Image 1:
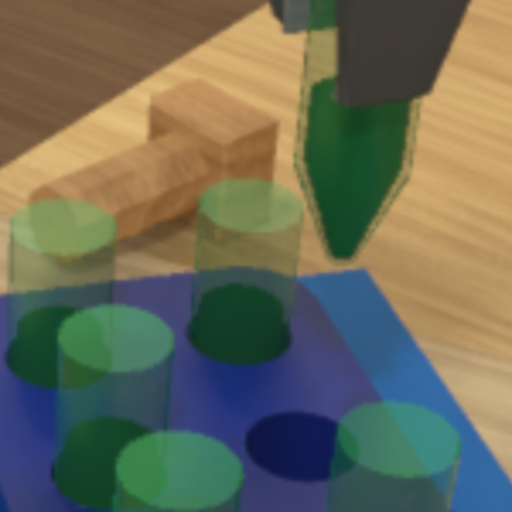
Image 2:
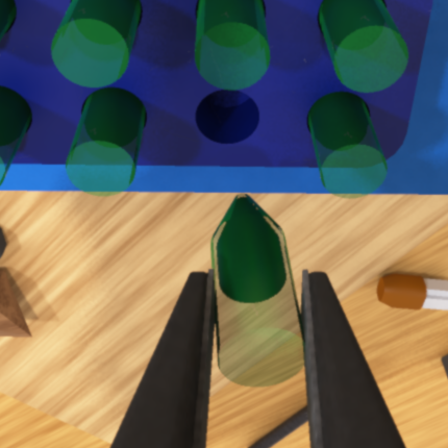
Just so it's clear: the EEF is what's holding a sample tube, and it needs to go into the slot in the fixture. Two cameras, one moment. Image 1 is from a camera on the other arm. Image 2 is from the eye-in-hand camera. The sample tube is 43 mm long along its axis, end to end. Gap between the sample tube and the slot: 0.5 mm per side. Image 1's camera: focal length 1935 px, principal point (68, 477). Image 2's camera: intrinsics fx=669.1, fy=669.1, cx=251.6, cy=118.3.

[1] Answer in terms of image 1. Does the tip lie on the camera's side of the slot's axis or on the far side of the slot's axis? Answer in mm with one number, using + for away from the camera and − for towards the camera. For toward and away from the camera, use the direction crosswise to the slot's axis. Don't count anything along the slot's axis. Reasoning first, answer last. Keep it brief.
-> Image 1: tip at (340, 259), slot at (302, 446)
Image 2: tip at (242, 200), slot at (227, 117)
Let g be the gap along the axis, d the offset away from image 1's camera, and s the offset to the right in image 1
s ≈ 1.9 mm
In image 1 it looks 26.3 mm out along the axis: 0.79 g + 0.61 d = 26.3
In image 2 it looks 3.0 mm across the axis (right is positive): 0.89 d - 0.46 s = 3.0
Solving: g = 29.9 mm, d = 4.4 mm
Answer: 4.4

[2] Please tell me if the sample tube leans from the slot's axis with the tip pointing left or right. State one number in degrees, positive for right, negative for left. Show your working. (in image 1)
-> Tip at (340, 259)
20 mm back along its center line: (357, 126)
If it were straight, that would be at (358, 130)
The difference has a component of 1.7 px left
At about 7.64 px/mm, that's 1.7 / 7.64 = 0.2 mm
Its rear end leans asin(0.2 / 20) = 1° that way, so its tip points right
Answer: 1

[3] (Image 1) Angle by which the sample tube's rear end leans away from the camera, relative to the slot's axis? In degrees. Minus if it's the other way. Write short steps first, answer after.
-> Tip at (340, 259)
20 mm back along its center line: (357, 126)
If it were straight, that would be at (358, 130)
The difference has a component of 3.8 px away from the camera
At about 3.64 px/mm, that's 3.8 / 3.64 = 1.0 mm
Its rear end leans asin(1.0 / 20) = 3° that way, so its tip points towards the camera
Answer: 3
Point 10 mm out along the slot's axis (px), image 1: (309, 391)
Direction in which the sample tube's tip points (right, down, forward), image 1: [-0.03, 0.81, 0.59]
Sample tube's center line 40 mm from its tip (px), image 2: (261, 345)
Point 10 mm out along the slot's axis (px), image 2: (227, 138)
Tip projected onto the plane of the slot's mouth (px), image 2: (239, 128)
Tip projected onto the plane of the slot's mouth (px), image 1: (317, 430)

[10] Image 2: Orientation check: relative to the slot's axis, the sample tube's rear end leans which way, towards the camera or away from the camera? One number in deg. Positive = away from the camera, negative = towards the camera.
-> 1
